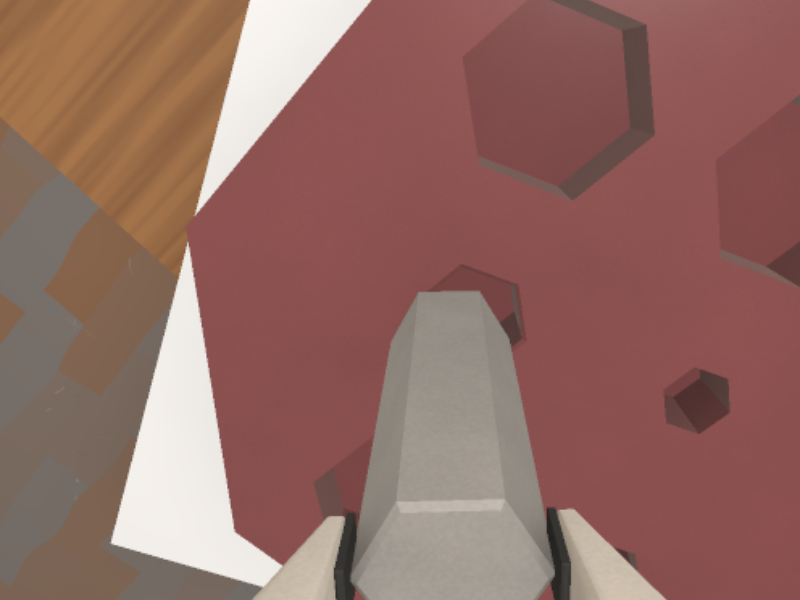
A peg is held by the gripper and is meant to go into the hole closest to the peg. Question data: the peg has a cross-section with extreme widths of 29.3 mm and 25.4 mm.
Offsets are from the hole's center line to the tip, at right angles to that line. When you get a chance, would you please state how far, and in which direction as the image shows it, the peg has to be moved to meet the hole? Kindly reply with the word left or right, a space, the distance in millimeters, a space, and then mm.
right 6 mm
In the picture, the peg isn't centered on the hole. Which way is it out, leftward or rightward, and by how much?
Leftward, 6 mm
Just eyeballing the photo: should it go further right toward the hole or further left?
It should go further right.
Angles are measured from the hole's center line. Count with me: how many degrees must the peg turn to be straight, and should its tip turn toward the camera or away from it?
2.7 degrees, away from the camera.
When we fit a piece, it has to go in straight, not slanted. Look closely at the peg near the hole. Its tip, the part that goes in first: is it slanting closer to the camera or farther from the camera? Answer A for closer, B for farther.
A
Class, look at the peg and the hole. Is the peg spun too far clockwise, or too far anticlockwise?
anticlockwise
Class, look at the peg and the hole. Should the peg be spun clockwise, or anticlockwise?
clockwise
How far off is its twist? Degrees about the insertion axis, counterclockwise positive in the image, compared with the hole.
+21.6
